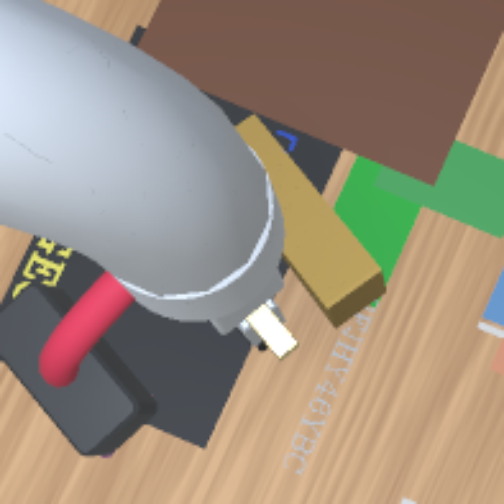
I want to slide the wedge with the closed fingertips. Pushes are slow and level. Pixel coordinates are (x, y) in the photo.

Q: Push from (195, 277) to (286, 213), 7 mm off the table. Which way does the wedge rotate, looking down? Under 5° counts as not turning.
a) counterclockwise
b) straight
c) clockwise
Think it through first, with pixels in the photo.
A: In the photo, it goes mostly right.
The center of mass is at (310, 238). Projected to the push's height, it's at (312, 243).
The push's line passes above the center of mass.
Pushing right, above the center of mass, turns it clockwise.
Answer: c
